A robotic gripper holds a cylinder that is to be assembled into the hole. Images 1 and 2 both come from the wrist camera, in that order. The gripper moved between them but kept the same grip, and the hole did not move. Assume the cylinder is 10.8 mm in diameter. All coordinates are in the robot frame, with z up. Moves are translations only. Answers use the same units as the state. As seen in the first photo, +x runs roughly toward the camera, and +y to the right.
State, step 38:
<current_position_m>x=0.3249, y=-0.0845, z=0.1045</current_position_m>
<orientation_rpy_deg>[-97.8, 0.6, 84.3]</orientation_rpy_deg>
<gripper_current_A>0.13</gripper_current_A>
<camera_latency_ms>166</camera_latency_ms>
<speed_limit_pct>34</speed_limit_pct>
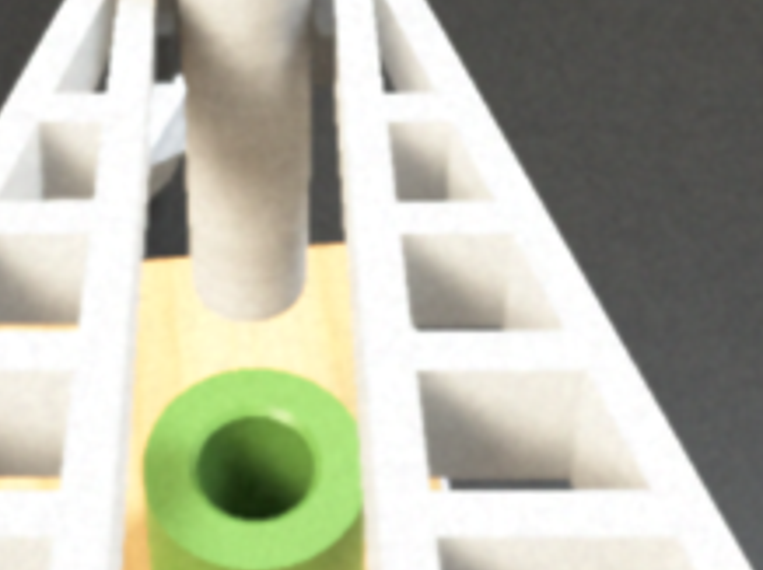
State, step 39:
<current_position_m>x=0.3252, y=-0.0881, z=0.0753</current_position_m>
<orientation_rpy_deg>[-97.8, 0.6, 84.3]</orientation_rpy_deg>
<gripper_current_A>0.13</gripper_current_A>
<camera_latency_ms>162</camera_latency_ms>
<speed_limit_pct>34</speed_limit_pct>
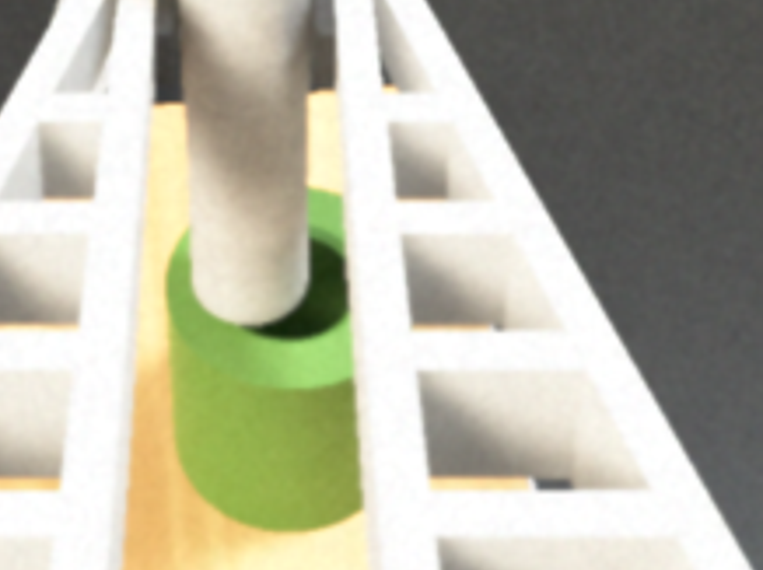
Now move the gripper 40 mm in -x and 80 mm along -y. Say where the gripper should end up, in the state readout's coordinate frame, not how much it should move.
x=0.2852, y=-0.1681, z=0.0753
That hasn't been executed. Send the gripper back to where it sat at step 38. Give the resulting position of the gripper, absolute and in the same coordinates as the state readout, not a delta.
x=0.3249, y=-0.0845, z=0.1045
